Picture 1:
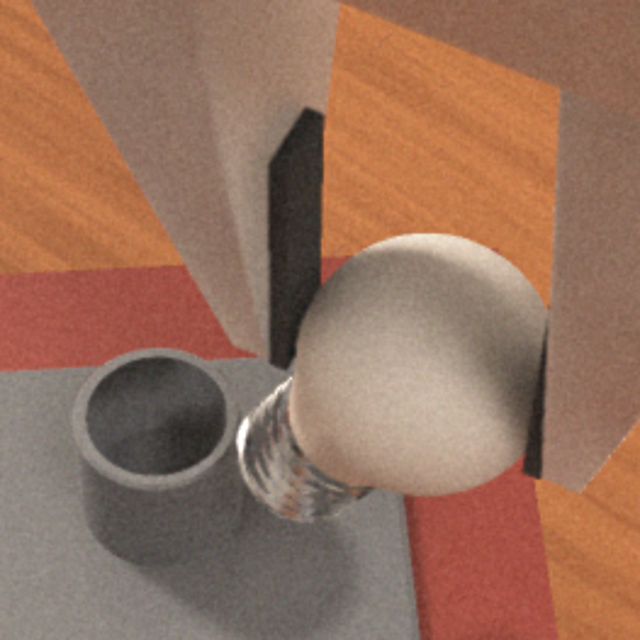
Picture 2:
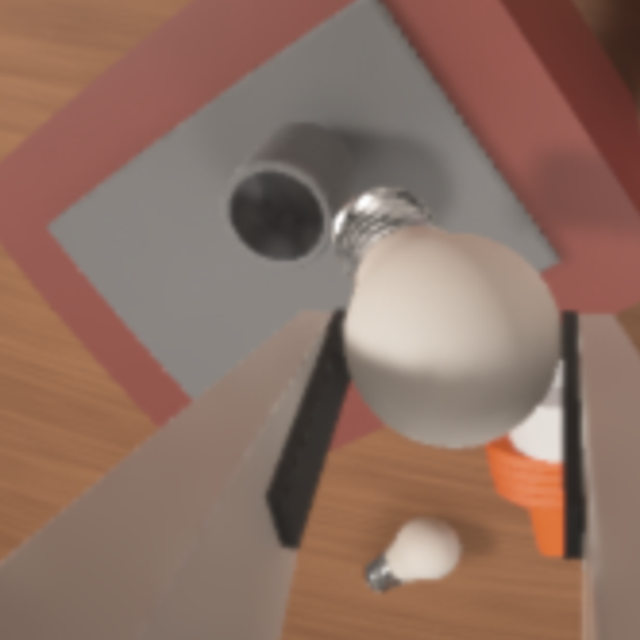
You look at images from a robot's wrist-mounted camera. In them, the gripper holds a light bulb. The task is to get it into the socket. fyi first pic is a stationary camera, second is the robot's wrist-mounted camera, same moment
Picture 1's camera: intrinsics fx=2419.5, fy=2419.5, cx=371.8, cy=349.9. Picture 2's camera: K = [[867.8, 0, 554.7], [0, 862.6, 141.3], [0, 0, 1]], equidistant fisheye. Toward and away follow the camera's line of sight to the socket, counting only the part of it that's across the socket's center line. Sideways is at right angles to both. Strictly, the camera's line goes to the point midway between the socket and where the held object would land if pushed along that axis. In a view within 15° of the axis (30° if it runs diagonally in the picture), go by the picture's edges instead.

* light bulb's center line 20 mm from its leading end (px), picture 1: (383,396)
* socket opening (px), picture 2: (276,217)
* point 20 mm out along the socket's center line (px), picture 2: (231,287)
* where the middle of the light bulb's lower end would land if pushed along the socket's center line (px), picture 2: (385,218)
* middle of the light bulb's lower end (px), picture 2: (380,230)
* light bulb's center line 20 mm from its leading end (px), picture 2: (426,300)
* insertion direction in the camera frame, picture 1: [-0.04, 0.56, 0.83]
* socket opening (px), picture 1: (156,415)
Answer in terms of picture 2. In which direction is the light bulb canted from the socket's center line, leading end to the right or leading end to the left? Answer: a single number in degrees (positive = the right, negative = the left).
-22
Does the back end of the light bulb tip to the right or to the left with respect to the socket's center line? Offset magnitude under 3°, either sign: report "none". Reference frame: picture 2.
right
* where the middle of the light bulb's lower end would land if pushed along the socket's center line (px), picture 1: (296,478)
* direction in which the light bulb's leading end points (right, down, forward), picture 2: [-0.44, -0.33, 0.84]
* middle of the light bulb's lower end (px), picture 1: (297,459)
